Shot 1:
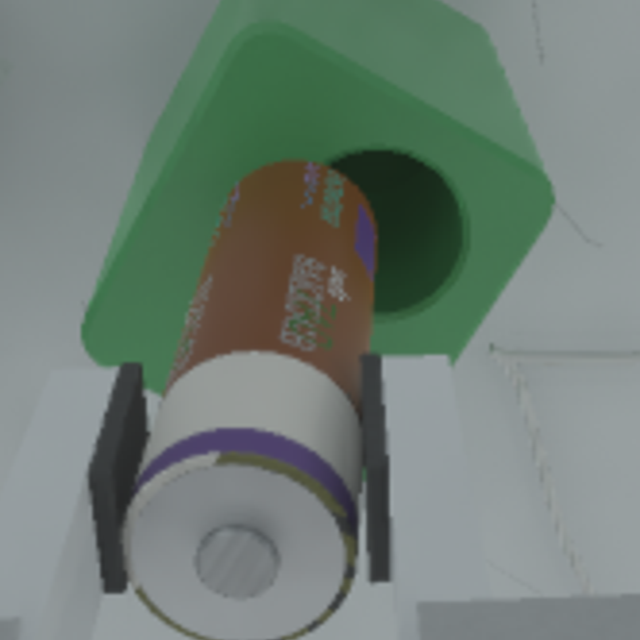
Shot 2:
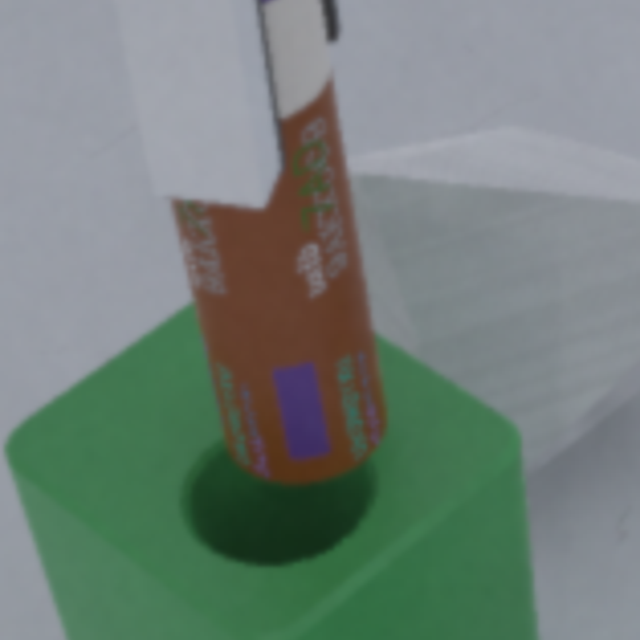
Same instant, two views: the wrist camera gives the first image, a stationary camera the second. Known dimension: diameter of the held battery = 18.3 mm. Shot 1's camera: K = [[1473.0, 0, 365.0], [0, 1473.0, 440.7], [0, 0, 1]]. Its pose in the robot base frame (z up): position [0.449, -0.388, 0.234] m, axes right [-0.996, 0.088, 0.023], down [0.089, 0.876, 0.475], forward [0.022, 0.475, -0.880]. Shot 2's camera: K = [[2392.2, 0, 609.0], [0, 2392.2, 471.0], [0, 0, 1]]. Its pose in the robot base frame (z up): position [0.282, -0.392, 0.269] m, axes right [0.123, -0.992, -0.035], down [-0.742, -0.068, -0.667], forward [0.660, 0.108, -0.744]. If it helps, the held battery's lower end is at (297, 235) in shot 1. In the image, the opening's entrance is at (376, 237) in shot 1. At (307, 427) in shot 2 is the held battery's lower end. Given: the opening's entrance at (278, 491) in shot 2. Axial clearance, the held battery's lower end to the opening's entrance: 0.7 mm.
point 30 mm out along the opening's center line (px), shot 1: (386, 345)
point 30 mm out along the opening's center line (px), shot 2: (238, 294)
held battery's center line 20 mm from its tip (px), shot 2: (280, 292)
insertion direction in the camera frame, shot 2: [0.03, 0.67, 0.74]
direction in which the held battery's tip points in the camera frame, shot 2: [0.05, 0.71, 0.70]
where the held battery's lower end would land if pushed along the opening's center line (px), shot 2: (307, 431)
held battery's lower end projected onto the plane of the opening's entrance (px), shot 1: (297, 233)
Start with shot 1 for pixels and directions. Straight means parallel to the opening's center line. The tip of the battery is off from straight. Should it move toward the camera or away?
away
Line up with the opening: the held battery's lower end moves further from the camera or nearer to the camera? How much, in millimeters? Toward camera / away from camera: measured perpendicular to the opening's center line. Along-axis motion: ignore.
0.6 mm further
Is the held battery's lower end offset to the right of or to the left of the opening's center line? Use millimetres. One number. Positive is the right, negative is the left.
-9.1
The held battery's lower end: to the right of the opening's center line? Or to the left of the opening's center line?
left
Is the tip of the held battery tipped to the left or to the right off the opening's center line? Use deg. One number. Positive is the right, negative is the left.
3
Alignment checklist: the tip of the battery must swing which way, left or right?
left
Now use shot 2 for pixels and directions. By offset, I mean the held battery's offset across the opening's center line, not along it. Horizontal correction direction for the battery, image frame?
left
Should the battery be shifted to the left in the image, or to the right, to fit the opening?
It should be shifted to the left.
